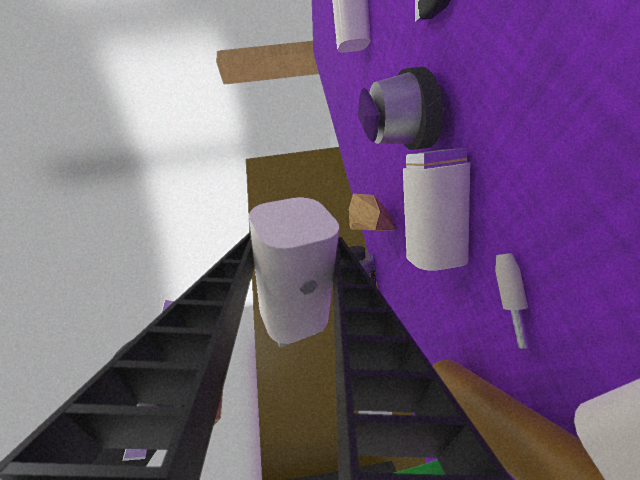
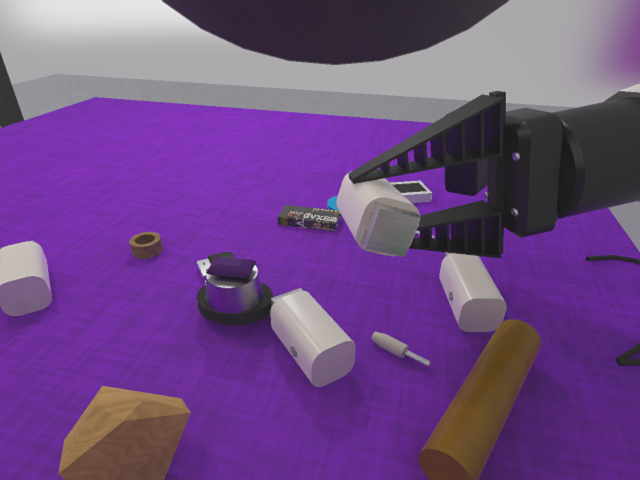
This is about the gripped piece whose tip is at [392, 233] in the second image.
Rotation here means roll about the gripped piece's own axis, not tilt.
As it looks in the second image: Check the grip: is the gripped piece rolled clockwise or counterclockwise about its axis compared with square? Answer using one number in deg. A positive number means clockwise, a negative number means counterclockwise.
26
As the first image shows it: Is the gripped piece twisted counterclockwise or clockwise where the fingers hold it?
Counterclockwise
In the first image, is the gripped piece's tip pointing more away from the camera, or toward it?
Away
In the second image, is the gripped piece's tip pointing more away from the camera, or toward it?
Toward
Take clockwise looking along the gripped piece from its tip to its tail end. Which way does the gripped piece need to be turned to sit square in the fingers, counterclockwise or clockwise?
Counterclockwise
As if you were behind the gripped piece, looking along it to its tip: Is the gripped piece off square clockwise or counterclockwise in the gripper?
Counterclockwise
